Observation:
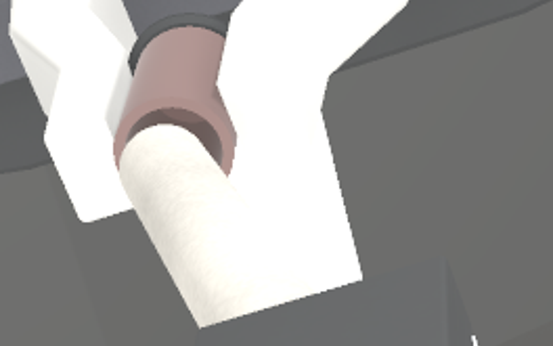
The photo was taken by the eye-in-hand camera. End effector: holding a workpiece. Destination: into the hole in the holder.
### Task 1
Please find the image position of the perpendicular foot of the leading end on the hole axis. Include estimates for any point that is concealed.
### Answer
(162, 201)
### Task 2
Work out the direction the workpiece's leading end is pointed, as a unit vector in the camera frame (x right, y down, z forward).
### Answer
[-0.26, -0.22, 0.94]
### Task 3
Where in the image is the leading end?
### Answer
(163, 168)
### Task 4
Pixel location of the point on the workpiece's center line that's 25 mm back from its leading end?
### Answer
(196, 218)
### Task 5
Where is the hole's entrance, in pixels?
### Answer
(173, 152)
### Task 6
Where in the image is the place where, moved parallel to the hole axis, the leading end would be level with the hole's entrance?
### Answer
(175, 121)
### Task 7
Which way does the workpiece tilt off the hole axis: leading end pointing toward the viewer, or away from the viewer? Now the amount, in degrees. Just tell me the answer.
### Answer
14° away
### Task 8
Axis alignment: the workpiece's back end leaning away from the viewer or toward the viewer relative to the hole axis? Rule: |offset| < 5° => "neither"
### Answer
Toward
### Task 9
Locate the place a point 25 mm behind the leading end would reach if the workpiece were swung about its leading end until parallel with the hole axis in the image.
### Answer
(141, 258)
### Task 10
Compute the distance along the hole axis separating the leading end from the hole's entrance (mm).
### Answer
15.2
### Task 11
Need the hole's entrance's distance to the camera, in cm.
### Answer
26.7 cm
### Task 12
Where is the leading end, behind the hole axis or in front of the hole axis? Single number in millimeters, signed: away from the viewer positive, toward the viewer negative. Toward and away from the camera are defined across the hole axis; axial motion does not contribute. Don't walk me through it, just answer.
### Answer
-4.6
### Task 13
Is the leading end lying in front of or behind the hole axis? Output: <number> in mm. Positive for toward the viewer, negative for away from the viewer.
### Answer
4.6
